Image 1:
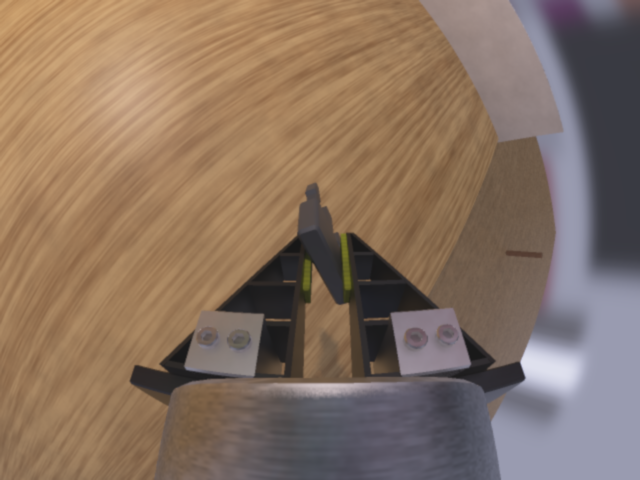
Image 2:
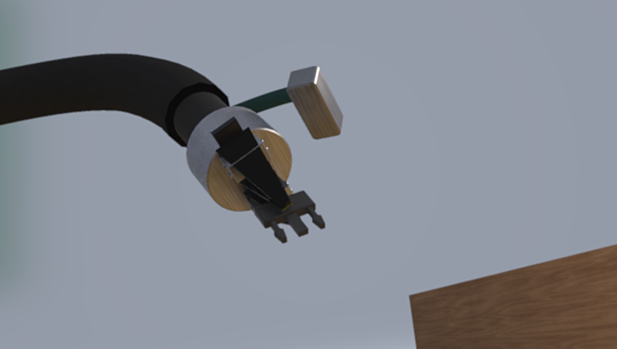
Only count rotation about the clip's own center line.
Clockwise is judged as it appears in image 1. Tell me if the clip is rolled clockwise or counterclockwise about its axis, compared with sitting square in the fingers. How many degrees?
Counterclockwise, 20°

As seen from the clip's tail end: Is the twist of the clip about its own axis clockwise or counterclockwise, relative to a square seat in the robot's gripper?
Counterclockwise

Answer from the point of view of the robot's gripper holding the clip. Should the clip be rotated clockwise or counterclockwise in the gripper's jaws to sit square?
Clockwise

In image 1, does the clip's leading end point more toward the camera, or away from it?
Away

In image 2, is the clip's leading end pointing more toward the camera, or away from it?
Toward
